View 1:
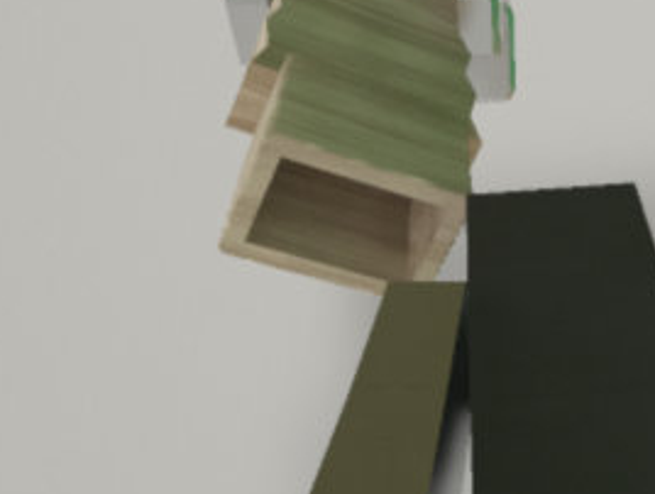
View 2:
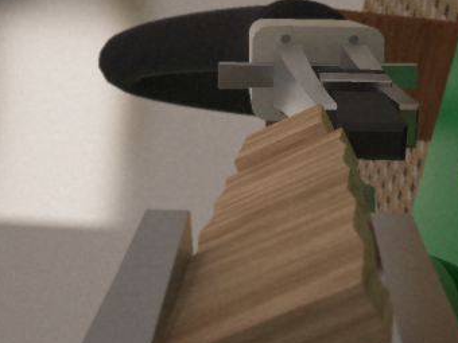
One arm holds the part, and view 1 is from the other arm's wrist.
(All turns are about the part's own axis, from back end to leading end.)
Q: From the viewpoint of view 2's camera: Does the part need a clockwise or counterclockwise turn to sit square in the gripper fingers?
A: clockwise
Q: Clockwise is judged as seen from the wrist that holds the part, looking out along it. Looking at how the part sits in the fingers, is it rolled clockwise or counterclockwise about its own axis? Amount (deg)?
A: counterclockwise, 27°
